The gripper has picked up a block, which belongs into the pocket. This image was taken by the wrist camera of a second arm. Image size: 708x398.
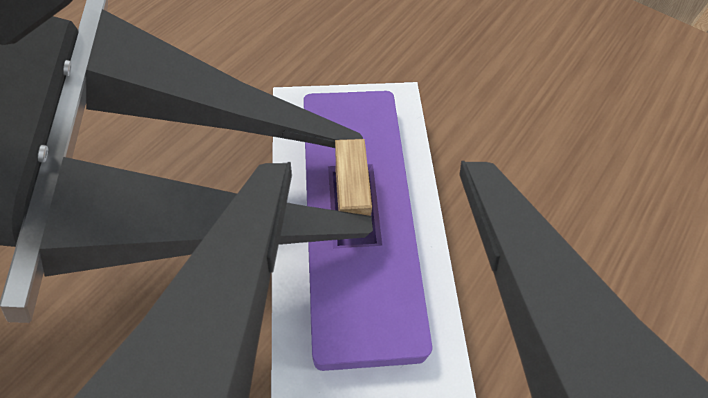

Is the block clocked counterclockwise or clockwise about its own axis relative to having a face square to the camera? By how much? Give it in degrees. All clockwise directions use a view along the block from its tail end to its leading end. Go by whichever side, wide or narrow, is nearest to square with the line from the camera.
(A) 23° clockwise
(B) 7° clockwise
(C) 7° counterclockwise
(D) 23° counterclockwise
C
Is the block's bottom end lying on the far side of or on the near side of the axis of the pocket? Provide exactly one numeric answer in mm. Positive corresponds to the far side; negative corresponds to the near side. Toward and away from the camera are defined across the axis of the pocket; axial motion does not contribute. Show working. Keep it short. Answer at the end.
Leading end at (351, 199), pocket at (354, 204)
Gap along the axis ≈ 0.2 mm
Pushed straight in, it lands at (351, 199)
Its miss has a component of 4.0 px to the far side
Scale that way ≈ 1.96 px/mm
Offset = 4.0 / 1.96 = 2.0 mm
Answer: 2.0
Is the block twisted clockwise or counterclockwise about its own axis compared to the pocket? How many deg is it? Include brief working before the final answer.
Across its leading end, its midline runs from (339, 200) to (363, 199)
Matched to the pocket, that would run from (339, 200) to (363, 199)
So it's rolled about 0°
Answer: 0°
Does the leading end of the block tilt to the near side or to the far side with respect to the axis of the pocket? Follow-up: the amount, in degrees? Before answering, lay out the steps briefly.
If it were straight, the block would be seen about 29° from end-on
It's seen about 29° from end-on
Its tail end leans 29 - 29 = 0°
Answer: 0°
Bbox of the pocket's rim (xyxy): [332, 167, 377, 244]
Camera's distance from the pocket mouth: 21.4 cm
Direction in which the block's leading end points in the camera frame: [-0.03, 0.49, 0.87]
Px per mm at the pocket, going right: 2.3
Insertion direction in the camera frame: [-0.03, 0.49, 0.87]
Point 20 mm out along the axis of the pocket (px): (355, 180)
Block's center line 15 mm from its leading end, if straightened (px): (352, 182)
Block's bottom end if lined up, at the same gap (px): (354, 203)
